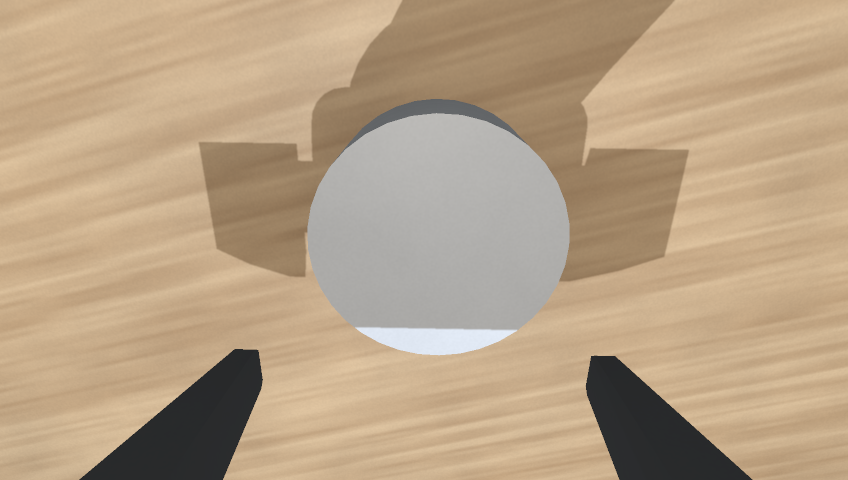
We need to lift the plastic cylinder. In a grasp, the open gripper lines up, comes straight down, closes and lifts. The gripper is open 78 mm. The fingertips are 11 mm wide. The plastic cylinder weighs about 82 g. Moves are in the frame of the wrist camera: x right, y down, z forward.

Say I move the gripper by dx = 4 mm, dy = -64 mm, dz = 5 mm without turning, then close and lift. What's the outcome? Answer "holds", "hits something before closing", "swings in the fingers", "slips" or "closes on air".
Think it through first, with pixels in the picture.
Open fingertips: [284, 101] and [598, 106]
Their height above the table: 13 mm
Way in: clear.
The fingers overlap it by 16 mm from their tips.
They meet a corner or a slope.
That's too steep for friction to hold.
Answer: slips
